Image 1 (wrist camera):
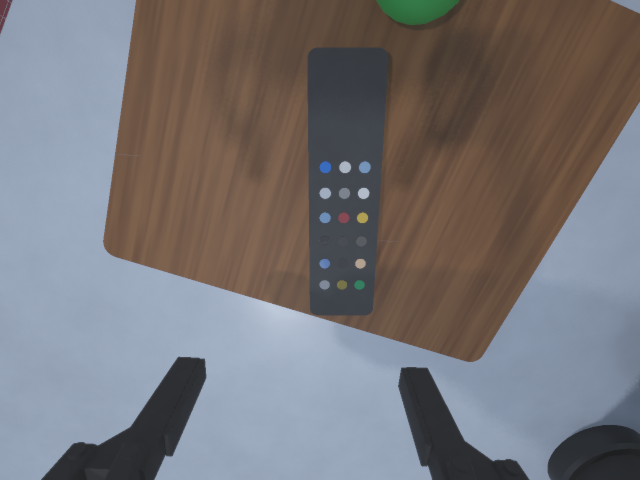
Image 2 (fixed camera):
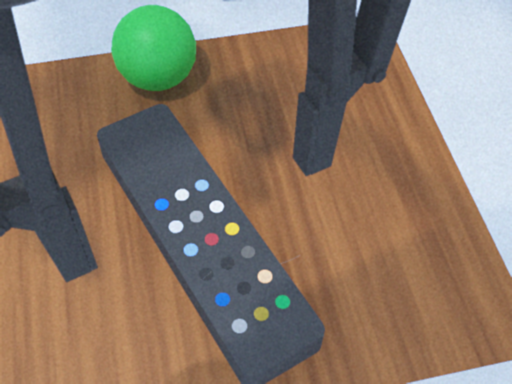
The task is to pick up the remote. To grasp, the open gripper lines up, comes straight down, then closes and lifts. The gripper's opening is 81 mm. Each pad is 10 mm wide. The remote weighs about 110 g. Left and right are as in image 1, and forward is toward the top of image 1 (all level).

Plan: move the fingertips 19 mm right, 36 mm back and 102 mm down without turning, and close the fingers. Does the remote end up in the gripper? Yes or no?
No
